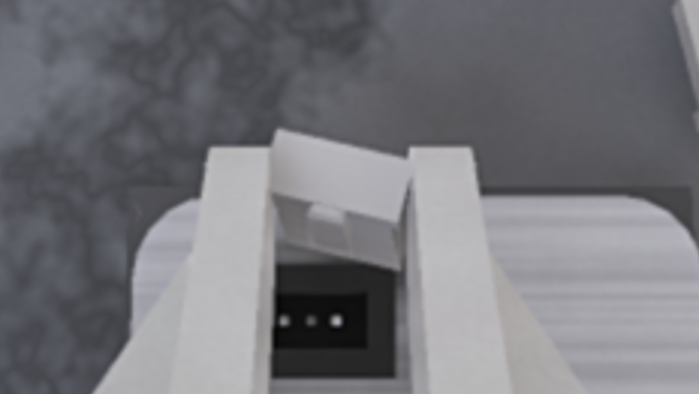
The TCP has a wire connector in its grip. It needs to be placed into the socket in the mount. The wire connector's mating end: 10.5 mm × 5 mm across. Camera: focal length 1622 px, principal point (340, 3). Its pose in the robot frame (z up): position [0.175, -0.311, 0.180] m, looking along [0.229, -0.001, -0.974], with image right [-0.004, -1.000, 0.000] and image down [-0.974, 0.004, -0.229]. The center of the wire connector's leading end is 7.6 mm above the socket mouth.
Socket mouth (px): (310, 320)
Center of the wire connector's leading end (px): (351, 232)
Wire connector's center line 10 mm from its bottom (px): (341, 194)
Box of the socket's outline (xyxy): [252, 291, 368, 349]
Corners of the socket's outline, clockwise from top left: (253, 291), (367, 291), (368, 349), (252, 349)
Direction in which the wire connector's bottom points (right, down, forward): [0.09, 0.45, 0.89]
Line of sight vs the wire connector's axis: 19°
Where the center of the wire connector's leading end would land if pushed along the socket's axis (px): (350, 239)
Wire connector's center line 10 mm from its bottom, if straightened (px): (352, 221)
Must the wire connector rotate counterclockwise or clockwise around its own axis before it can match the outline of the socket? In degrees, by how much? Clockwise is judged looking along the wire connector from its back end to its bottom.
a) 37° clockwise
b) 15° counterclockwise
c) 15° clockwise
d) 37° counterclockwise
b
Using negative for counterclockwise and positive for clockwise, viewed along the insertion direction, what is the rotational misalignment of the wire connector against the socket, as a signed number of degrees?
+15°
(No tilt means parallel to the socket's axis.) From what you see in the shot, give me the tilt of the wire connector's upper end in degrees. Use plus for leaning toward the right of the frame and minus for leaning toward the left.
-5°
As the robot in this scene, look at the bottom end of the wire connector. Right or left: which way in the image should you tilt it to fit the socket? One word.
left
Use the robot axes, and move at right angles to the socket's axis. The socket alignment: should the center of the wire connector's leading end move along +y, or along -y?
+y
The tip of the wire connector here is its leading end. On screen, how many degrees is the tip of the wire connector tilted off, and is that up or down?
14°, down
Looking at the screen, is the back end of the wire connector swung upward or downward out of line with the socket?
upward
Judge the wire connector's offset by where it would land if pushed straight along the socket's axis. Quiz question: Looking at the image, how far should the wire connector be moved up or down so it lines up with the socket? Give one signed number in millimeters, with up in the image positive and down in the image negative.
-7.6 mm
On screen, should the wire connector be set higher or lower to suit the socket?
lower
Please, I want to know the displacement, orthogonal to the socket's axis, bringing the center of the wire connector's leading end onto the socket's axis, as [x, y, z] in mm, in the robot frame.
[-7.6, 3.9, 0.0]
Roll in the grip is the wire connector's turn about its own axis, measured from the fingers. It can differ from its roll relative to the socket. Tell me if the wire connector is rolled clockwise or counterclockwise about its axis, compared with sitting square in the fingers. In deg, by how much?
16° clockwise
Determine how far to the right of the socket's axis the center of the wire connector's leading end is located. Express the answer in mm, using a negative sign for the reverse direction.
3.8
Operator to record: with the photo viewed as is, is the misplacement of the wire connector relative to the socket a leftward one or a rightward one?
Rightward
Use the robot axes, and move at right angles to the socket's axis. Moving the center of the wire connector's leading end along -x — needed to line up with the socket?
Yes
